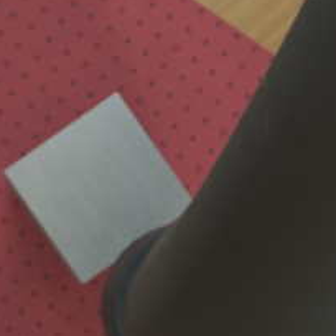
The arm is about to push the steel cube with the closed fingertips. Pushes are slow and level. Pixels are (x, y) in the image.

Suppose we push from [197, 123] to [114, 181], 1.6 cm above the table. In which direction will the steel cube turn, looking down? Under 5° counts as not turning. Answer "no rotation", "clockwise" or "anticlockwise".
no rotation
